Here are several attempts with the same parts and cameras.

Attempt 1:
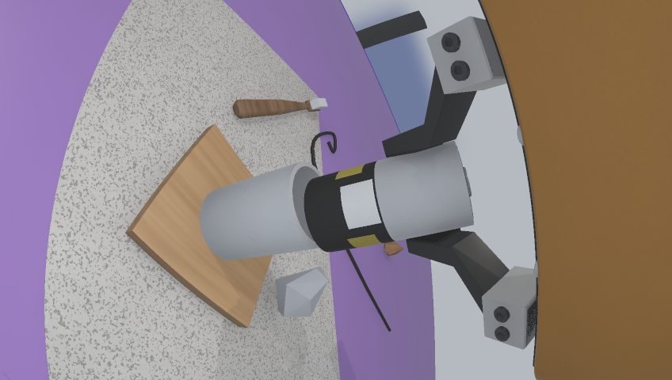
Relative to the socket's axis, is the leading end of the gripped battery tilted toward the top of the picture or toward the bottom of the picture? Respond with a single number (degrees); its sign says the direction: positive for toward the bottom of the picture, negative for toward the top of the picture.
0
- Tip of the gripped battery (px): [323, 214]
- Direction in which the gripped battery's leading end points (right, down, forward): [-0.90, 0.23, 0.38]

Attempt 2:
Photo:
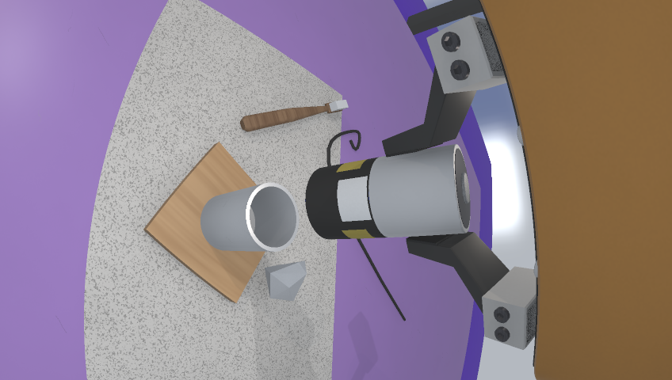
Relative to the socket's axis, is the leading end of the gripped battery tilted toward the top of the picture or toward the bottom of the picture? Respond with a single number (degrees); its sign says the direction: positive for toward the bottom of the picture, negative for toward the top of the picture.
-2
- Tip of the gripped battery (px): [327, 203]
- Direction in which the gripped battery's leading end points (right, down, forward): [-0.83, 0.11, 0.54]

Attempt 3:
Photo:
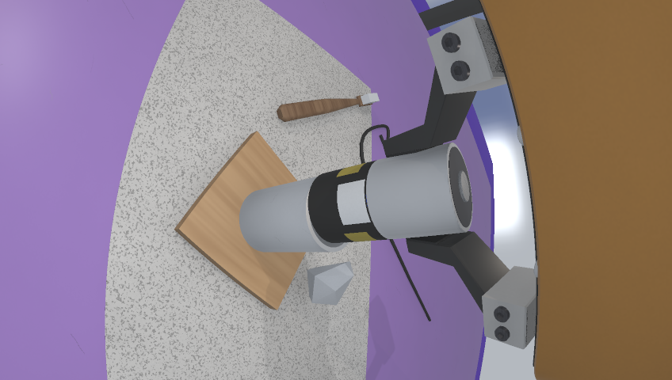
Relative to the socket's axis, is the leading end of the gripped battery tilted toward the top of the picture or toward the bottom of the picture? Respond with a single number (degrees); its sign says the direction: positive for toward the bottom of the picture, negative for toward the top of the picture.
1
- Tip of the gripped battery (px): [331, 207]
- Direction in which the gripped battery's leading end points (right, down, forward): [-0.78, 0.15, 0.61]

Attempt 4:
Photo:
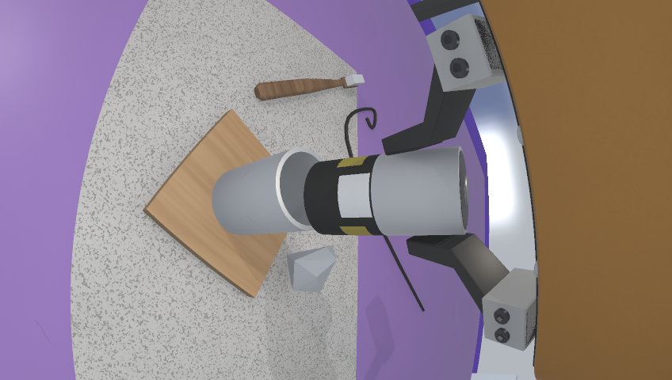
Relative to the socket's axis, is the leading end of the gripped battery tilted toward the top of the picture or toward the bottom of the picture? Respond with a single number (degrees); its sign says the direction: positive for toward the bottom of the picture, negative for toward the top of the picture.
-6
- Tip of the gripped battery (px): [324, 197]
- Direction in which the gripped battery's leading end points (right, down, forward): [-0.87, 0.06, 0.49]

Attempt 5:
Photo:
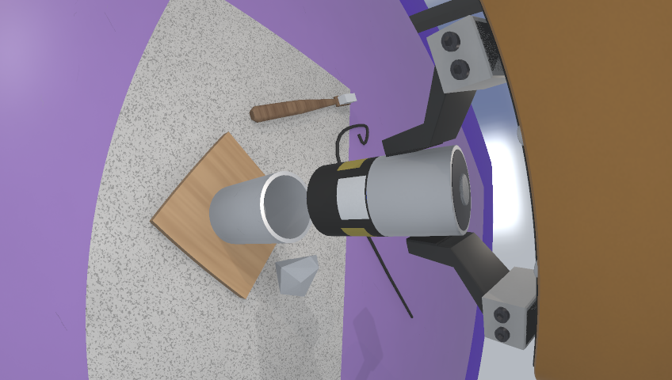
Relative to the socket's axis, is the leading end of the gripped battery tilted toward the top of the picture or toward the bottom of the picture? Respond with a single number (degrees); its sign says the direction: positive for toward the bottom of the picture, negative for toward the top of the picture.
-4
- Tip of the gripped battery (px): [329, 200]
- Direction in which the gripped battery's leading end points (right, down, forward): [-0.80, 0.08, 0.60]

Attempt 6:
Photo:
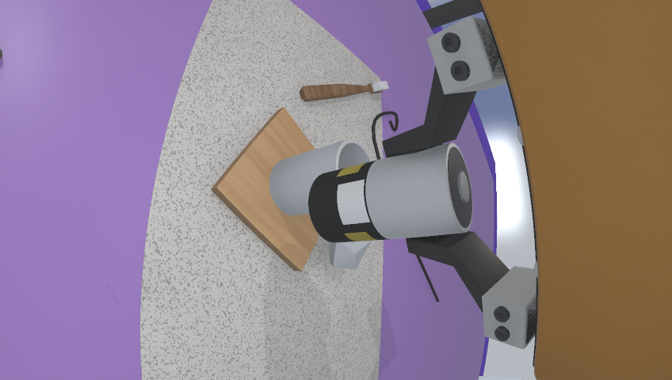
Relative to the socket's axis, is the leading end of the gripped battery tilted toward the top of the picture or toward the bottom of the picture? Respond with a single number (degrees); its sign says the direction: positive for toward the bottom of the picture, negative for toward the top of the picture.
0
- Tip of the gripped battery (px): [332, 207]
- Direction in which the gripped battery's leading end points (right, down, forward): [-0.77, 0.15, 0.62]

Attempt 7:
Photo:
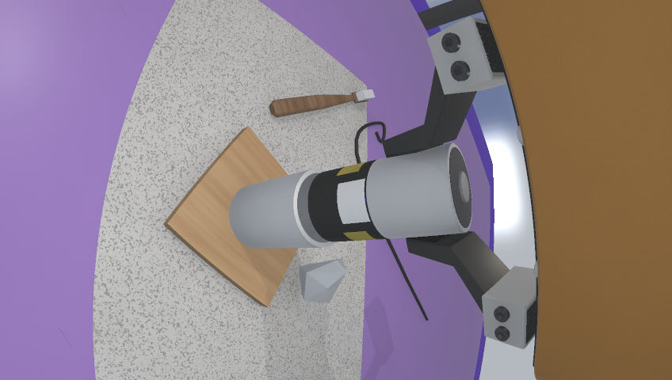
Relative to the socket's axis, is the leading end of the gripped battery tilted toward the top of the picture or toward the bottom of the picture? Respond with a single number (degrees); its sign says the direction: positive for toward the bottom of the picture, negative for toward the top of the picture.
0
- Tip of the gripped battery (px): [331, 206]
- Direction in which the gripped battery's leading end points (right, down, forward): [-0.78, 0.14, 0.61]

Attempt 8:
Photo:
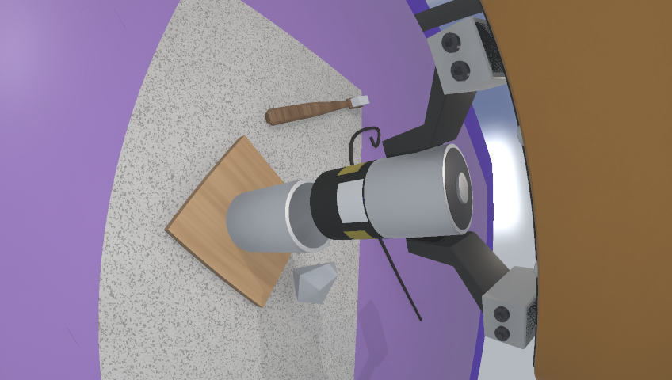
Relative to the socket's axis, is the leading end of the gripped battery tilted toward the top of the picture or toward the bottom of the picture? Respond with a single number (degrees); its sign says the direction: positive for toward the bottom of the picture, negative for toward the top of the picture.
0
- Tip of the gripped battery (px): [335, 205]
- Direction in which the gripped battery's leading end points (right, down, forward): [-0.74, 0.13, 0.66]
